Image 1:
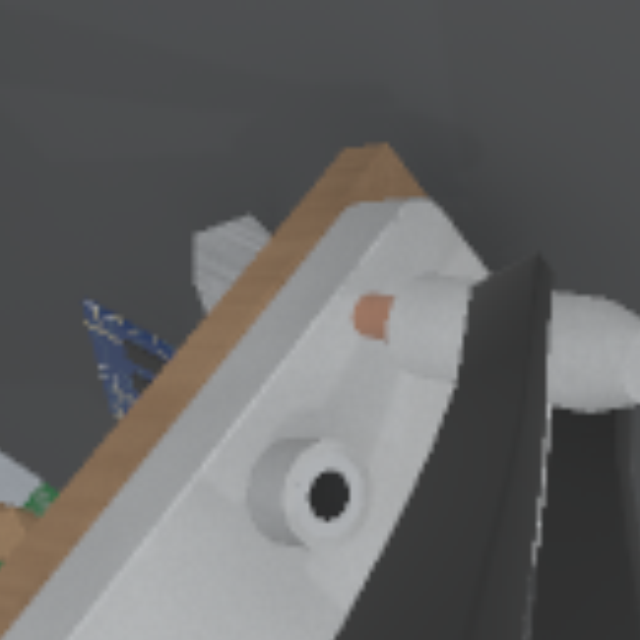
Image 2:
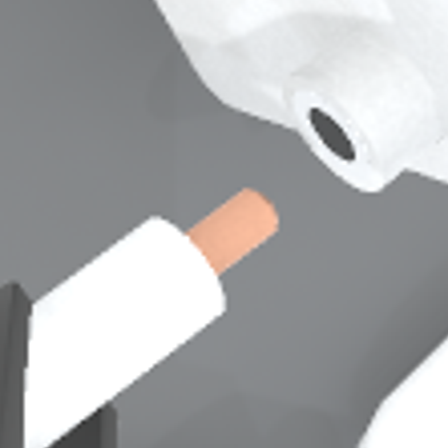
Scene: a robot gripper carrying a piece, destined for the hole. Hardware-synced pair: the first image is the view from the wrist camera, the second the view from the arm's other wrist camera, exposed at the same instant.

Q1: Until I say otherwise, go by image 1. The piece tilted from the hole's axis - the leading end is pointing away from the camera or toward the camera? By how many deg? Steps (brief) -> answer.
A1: Leading end at (366, 314)
30 mm back along its center line: (544, 346)
If it were straight, that would be at (542, 311)
The difference has a component of 4.7 px away from the camera
At about 6.56 px/mm, that's 4.7 / 6.56 = 0.7 mm
Its back end leans asin(0.7 / 30) = 1° that way, so its leading end points toward the camera
Final answer: 1° toward
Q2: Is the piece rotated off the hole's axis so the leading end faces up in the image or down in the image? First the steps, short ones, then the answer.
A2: Leading end at (366, 314)
30 mm back along its center line: (544, 346)
If it were straight, that would be at (542, 311)
The difference has a component of 34.5 px down in the image
At about 9.27 px/mm, that's 34.5 / 9.27 = 3.7 mm
Its back end leans asin(3.7 / 30) = 7° that way, so its leading end points up in the image
Final answer: Up
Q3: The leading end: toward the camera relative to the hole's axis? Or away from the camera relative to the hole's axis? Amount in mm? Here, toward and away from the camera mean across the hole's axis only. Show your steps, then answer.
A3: Image 1: leading end at (366, 314), hole at (329, 495)
Image 2: leading end at (264, 206), hole at (331, 134)
Let g be the gap along the axis, d the offset away from image 1's camera, and s the offset downward in image 1
s ≈ -21.9 mm
In image 1 it looks 1.6 mm out along the axis: 0.61 g + 0.79 d + 0.08 s = 1.6
In image 2 it looks 9.8 mm out along the axis: 0.94 g + 0.06 d - 0.34 s = 9.8
Solving: g = 2.3 mm, d = 2.4 mm
Final answer: 2.4 mm away
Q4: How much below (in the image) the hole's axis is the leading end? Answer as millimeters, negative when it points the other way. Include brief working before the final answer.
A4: Leading end at (366, 314), hole at (329, 495)
Gap along the axis ≈ 2.4 mm
Pushed straight in, it lands at (354, 314)
Its miss has a component of 181.5 px up in the image
Scale that way ≈ 8.27 px/mm
Offset = 181.5 / 8.27 = 21.9 mm
Final answer: -21.9
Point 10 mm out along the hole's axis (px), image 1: (382, 501)
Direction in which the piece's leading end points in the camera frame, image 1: [-0.74, -0.13, 0.67]
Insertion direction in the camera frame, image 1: [-0.73, 0.00, 0.68]
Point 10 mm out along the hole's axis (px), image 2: (249, 203)
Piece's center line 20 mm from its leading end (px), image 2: (116, 317)
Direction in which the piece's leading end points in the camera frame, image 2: [0.77, -0.59, 0.26]
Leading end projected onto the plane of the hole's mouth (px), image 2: (282, 192)
